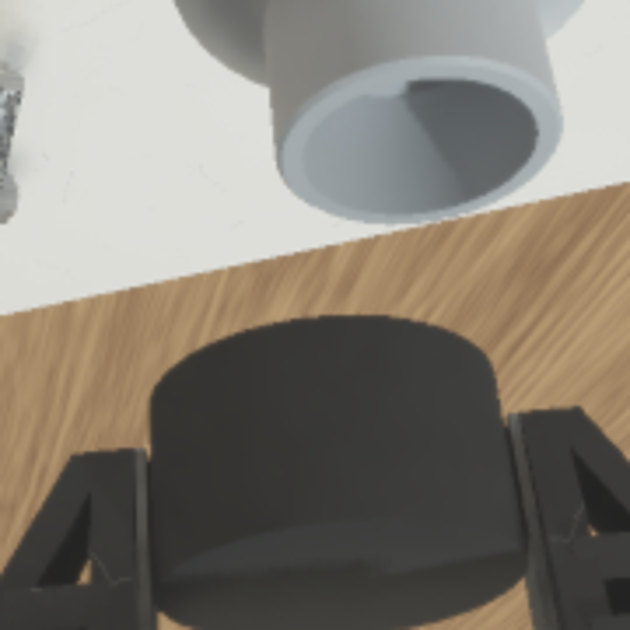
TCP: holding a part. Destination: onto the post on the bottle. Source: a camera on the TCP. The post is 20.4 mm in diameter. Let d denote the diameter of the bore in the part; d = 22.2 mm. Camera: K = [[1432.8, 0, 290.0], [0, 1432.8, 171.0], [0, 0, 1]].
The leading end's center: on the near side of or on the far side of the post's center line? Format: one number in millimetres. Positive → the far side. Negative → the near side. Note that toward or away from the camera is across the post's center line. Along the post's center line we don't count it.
16

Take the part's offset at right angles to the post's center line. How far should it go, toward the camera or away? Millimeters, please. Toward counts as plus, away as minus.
+16 mm

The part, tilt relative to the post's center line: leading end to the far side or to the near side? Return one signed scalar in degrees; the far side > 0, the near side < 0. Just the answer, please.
0

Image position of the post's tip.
(419, 151)

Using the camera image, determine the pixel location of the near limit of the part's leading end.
(304, 315)

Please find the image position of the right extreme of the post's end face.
(558, 132)

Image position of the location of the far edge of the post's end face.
(424, 222)

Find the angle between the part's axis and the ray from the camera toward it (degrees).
65

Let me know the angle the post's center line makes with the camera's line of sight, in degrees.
56

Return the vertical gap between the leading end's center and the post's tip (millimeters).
10

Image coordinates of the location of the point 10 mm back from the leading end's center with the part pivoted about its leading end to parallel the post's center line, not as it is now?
(335, 522)
